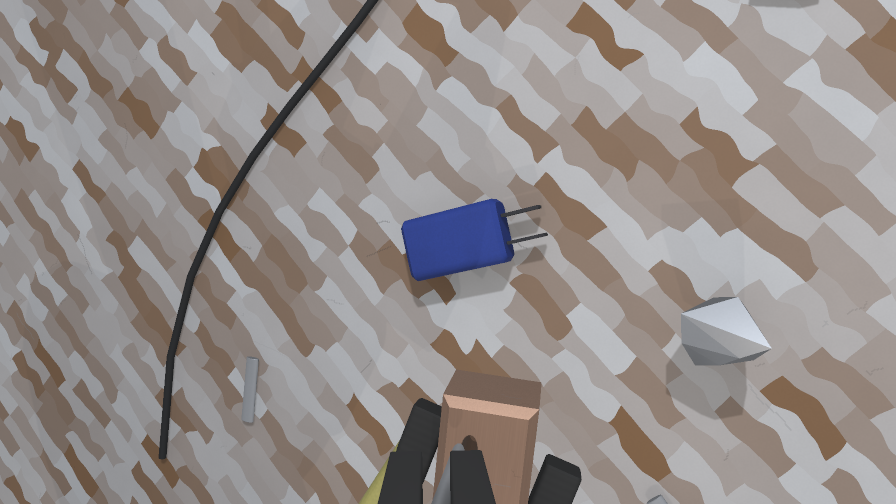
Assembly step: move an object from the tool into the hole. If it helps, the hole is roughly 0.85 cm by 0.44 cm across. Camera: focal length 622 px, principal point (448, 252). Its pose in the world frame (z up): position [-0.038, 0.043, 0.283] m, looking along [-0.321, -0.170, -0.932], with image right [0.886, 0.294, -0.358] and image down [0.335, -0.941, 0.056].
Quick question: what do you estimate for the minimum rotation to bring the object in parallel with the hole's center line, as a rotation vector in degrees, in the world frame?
[0, 0, 0]
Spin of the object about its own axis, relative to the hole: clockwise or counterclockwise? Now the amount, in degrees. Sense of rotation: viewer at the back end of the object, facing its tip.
2° clockwise
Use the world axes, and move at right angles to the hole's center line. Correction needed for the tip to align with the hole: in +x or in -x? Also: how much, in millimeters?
2.1 mm +x
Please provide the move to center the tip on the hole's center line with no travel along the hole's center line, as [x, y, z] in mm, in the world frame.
[2.1, -0.3, -0.4]
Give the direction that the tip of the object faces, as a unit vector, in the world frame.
[-0.20, 0.00, -0.98]
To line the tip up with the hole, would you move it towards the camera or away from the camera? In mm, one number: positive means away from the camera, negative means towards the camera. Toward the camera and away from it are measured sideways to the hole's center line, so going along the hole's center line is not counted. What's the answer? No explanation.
0.3
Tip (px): (457, 457)
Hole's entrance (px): (468, 451)
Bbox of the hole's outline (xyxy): [460, 435, 477, 466]
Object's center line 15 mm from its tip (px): (447, 486)
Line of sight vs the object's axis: 27°
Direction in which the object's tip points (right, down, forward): [0.17, -0.12, 0.98]
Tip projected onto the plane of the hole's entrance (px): (461, 447)
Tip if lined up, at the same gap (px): (465, 461)
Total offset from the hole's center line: 2.1 mm
